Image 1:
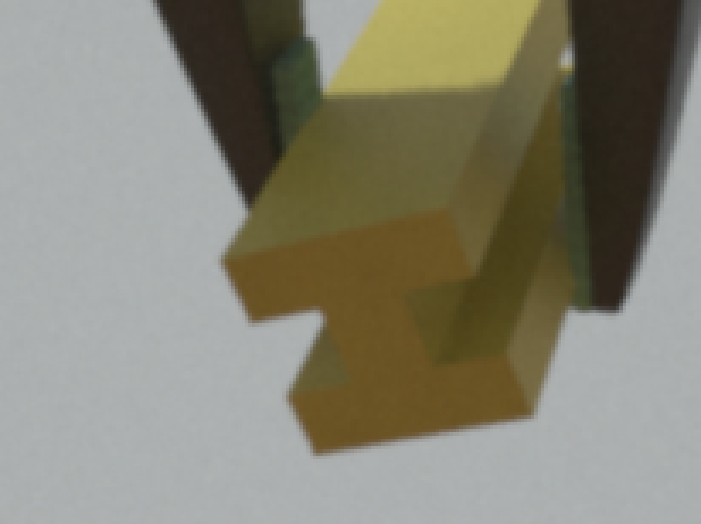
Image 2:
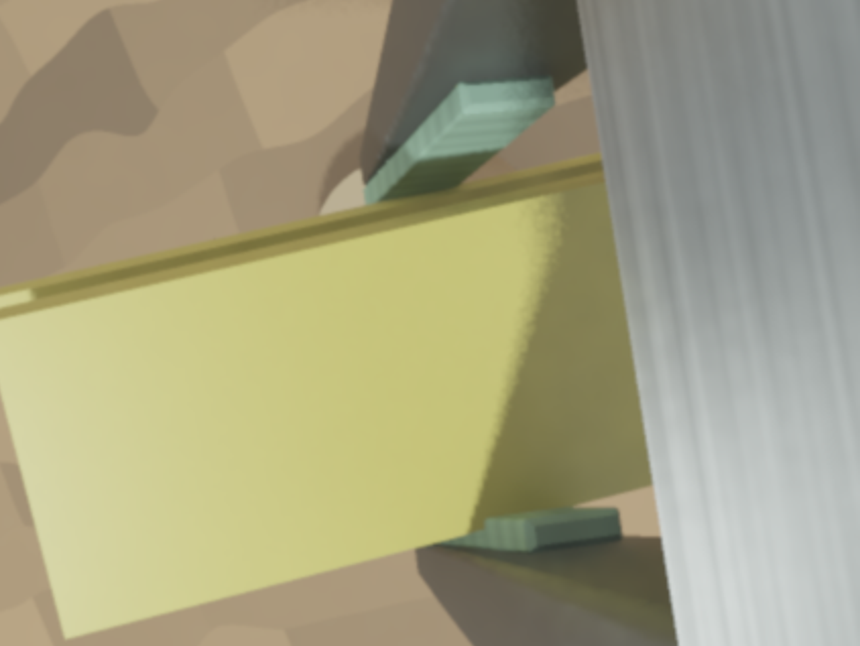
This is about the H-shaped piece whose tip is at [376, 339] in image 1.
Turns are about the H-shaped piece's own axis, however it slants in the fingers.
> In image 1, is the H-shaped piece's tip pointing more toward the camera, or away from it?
toward
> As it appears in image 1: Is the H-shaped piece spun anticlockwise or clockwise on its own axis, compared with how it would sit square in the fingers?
anticlockwise
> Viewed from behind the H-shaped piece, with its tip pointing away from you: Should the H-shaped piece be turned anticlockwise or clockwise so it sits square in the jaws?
anticlockwise
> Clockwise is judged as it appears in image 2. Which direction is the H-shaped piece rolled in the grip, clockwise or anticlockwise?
clockwise
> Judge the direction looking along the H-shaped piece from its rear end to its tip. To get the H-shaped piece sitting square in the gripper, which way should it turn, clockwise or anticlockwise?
anticlockwise
